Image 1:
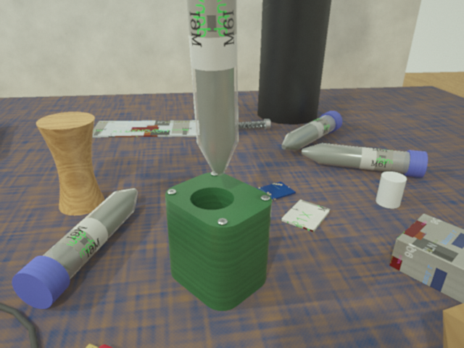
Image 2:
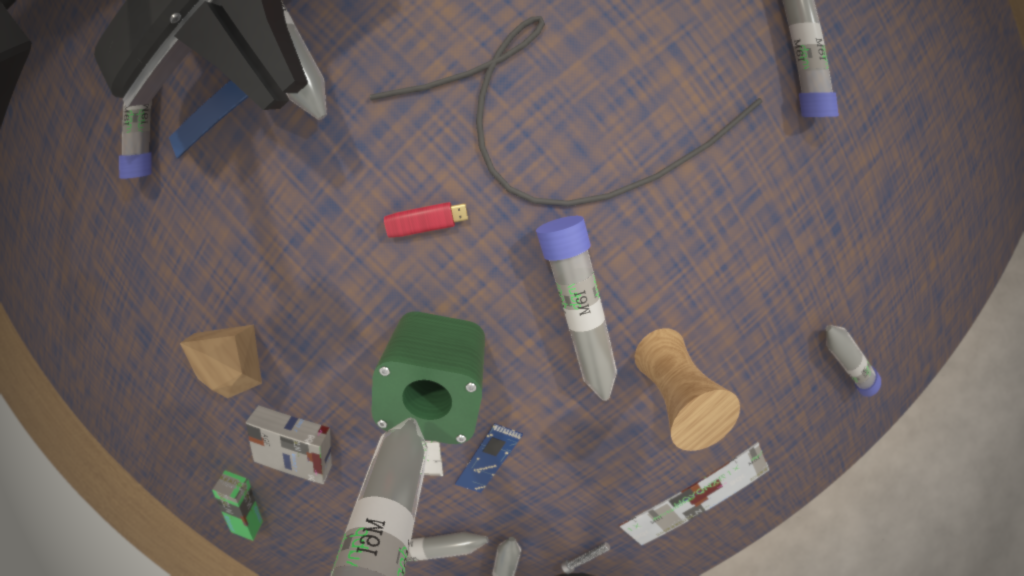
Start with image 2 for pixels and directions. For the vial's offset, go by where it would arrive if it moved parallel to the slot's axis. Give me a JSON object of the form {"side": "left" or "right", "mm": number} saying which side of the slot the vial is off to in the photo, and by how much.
{"side": "left", "mm": 4}
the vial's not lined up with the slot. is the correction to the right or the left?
to the right
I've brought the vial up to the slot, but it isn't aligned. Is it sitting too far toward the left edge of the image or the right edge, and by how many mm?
The left edge, 4 mm
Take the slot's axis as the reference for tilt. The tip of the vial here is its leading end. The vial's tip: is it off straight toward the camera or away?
Away, by 4°.
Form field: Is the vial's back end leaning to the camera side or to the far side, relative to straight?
The back end leans 4° to the camera side.
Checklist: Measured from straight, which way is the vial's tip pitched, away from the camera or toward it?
The tip is pitched 4° away from the camera.
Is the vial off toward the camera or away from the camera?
away from the camera
